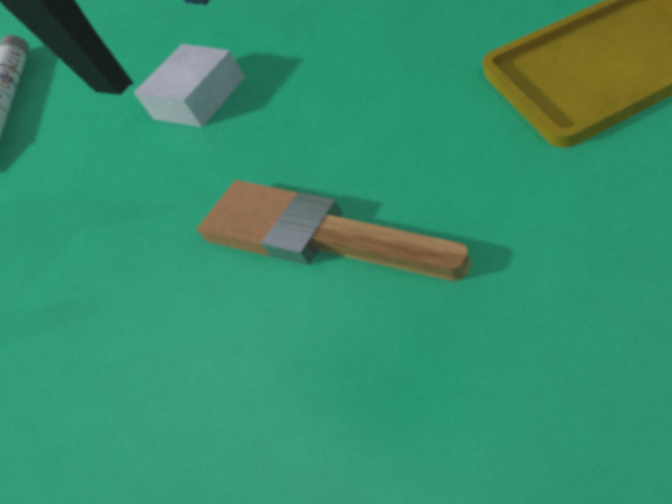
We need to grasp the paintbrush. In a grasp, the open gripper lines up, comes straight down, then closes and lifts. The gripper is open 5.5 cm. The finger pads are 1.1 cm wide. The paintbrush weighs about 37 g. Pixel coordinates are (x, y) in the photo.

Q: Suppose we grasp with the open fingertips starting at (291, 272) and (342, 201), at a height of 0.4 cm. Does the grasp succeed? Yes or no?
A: Yes
